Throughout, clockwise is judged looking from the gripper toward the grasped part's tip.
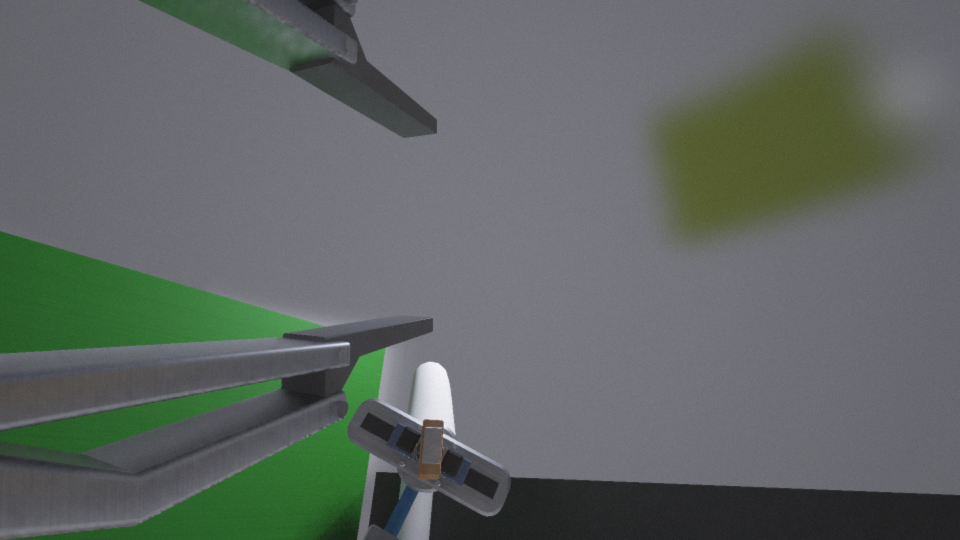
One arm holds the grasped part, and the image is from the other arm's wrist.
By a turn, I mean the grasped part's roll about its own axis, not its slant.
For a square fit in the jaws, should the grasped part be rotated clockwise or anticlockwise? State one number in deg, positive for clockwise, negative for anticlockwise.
-24
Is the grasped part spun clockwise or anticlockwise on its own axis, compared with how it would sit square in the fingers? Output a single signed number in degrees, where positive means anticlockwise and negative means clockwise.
-24
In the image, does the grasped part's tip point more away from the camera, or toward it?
toward
